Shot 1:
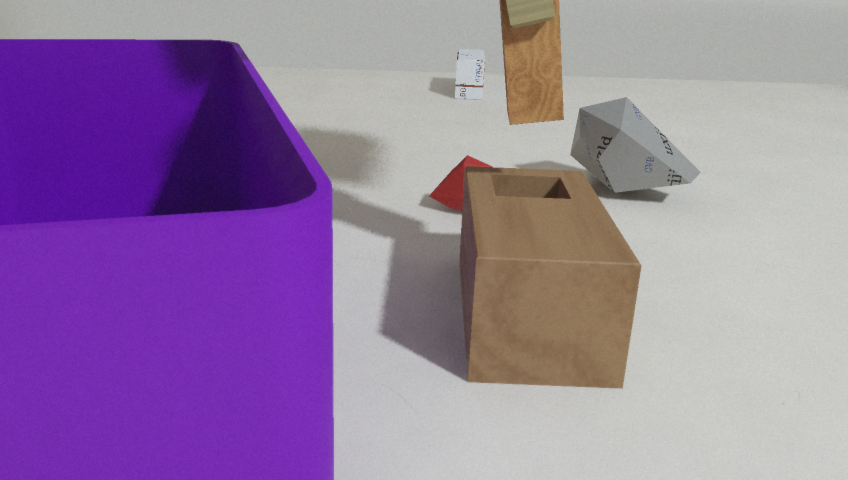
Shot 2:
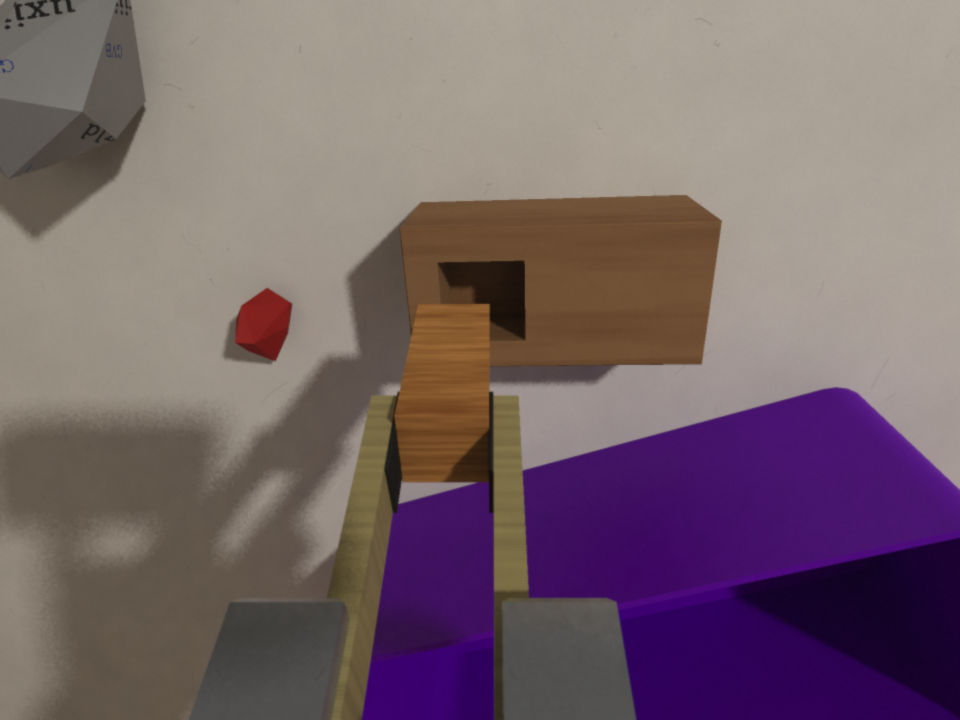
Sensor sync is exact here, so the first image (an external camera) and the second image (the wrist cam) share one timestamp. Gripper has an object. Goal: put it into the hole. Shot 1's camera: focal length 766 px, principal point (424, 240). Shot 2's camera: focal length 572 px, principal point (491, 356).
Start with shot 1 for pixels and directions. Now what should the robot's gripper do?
Tilt the object's rear end 8° right and 4° away from the camera, pivoting on its tip. Twist it 2° counterclockwise, as seen from its rear end. Shift the object 5.4 mm towards the camera. Then guide it straight in.
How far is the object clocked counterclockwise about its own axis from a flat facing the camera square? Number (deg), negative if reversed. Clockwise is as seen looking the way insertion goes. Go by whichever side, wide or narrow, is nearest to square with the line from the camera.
4
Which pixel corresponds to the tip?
(534, 115)
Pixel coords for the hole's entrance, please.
(529, 186)
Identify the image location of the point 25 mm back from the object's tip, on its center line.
(530, 36)
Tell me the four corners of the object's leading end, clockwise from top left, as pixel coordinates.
(507, 111), (558, 106), (563, 120), (509, 125)
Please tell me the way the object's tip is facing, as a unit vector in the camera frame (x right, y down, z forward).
[0.11, 0.91, 0.40]
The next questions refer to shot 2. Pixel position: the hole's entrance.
(482, 302)
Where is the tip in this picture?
(455, 333)
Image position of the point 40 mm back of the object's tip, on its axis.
(444, 447)
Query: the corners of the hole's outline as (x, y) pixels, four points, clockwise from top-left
(437, 262), (524, 260), (525, 340), (443, 341)
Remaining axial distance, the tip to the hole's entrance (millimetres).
22.1 mm
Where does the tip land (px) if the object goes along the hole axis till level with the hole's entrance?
(463, 301)
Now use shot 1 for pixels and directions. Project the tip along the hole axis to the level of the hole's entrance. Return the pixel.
(528, 181)
